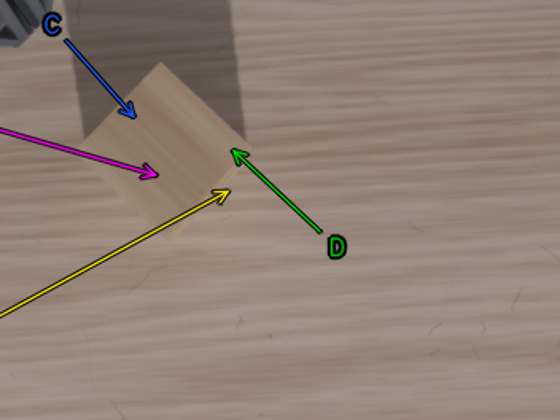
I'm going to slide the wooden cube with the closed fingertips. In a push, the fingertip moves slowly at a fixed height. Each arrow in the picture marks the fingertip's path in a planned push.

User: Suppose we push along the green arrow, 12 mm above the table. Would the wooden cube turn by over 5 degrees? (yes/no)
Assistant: yes
